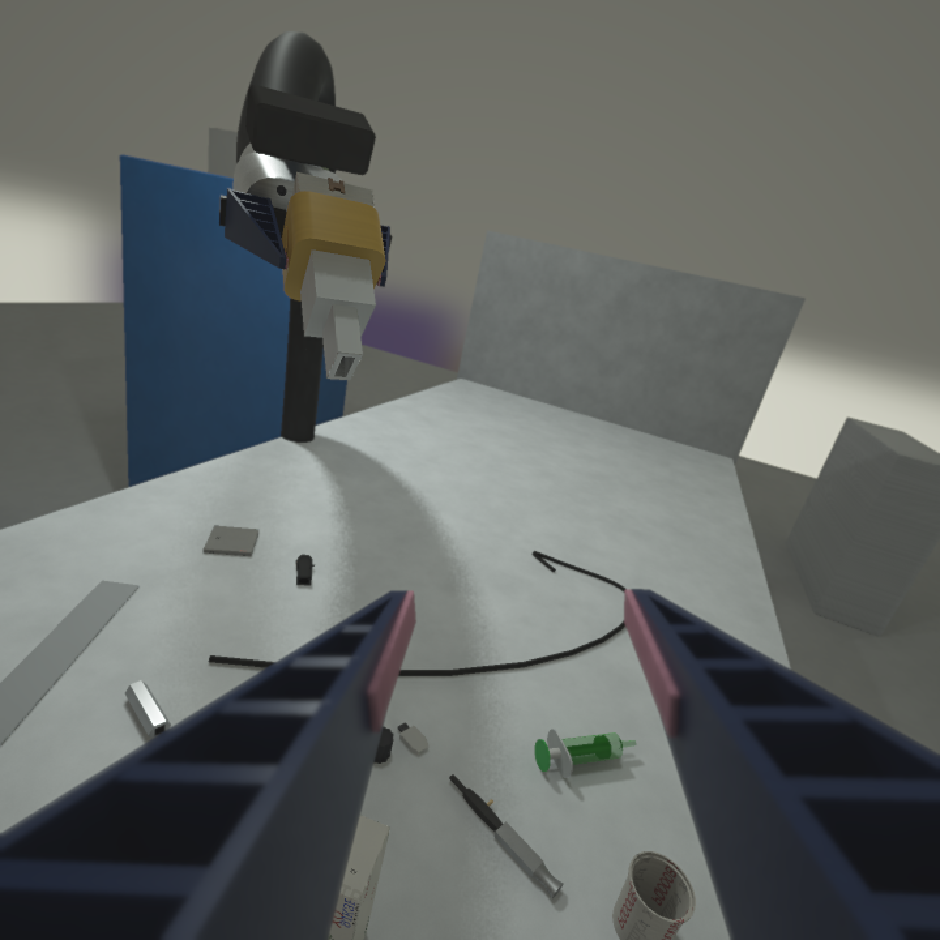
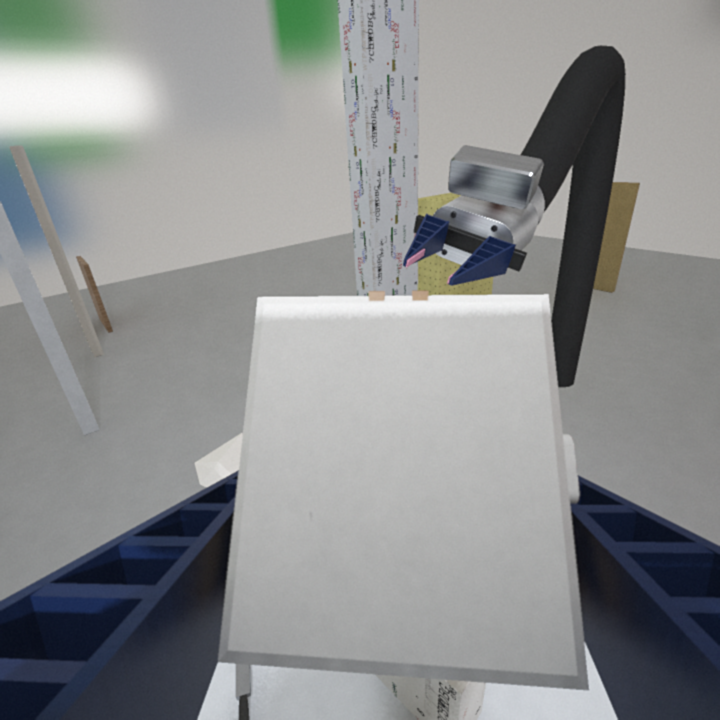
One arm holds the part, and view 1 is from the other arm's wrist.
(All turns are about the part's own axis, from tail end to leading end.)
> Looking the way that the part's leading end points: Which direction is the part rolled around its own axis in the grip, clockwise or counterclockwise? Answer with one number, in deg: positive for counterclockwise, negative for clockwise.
-2

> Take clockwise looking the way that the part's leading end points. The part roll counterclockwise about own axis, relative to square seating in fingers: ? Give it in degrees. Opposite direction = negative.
-2

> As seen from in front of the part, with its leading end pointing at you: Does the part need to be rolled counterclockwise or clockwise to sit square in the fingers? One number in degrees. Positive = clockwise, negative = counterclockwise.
2
